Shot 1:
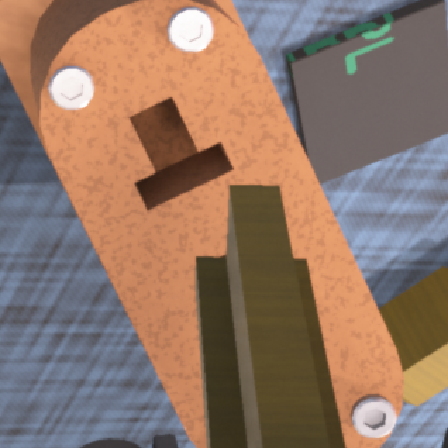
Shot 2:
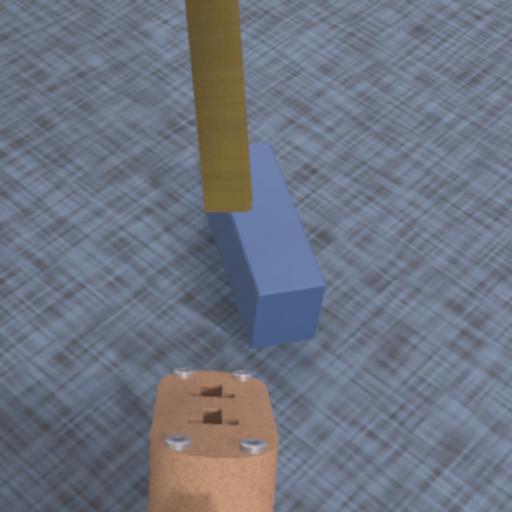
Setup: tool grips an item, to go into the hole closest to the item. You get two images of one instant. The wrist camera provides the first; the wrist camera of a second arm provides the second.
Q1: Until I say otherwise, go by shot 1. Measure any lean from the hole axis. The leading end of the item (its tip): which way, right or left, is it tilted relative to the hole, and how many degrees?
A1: Right, 5°

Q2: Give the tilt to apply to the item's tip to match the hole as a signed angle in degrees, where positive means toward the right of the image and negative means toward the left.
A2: -5°

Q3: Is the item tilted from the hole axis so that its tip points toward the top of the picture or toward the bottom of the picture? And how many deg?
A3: up, 9°

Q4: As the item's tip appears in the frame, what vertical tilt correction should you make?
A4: Tip tilted down

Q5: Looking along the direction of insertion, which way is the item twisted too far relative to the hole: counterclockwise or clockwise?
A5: clockwise

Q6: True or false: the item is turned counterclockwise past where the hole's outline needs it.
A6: False

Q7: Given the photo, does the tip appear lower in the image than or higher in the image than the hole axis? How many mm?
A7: higher, 1.2 mm

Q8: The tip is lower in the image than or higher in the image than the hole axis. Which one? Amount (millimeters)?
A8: higher, 1.2 mm
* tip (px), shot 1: x=251, y=235
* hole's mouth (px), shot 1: x=170, y=148
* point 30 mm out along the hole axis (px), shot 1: x=205, y=217
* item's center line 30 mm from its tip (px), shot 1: x=276, y=401
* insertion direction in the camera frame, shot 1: [0.05, -0.25, 0.97]
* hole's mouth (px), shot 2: x=211, y=390
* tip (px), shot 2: x=234, y=207
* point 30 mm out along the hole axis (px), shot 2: x=218, y=257
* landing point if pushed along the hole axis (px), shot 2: x=224, y=391
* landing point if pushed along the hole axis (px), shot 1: x=195, y=138

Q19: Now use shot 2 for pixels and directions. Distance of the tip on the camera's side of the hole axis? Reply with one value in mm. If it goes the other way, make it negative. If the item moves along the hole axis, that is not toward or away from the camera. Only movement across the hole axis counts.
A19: +0.1
